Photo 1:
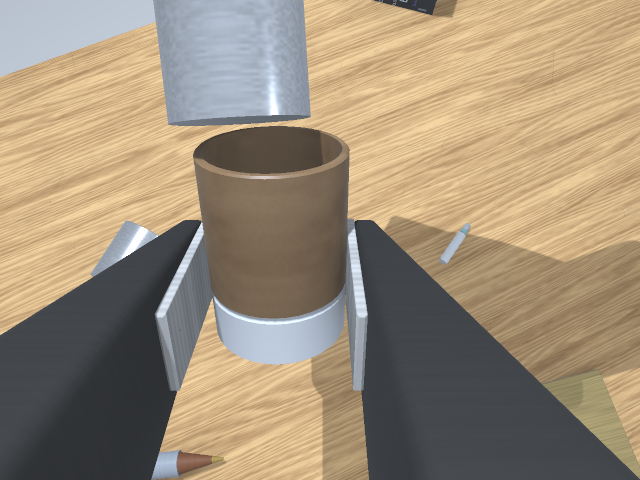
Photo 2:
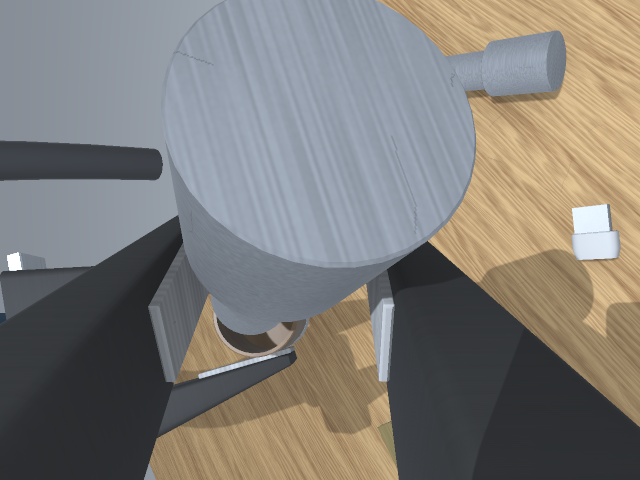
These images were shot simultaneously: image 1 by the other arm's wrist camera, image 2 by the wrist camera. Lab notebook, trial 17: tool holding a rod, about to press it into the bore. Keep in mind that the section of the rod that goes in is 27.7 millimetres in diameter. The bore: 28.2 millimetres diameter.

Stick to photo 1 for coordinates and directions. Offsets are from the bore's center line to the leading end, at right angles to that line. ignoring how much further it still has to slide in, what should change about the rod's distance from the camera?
make it closer

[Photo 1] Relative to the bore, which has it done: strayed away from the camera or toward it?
away

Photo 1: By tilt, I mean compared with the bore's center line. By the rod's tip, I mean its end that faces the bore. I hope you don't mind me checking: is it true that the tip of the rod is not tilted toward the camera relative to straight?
No

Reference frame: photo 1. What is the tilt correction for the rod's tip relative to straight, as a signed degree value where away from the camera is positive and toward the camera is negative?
+18.4°

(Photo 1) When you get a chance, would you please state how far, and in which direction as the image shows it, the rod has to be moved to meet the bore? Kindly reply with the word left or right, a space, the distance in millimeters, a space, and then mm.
right 5.8 mm

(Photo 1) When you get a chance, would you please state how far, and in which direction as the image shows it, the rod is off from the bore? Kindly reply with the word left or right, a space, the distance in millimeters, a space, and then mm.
left 5.8 mm

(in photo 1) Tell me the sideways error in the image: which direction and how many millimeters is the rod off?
Left, 5.8 mm
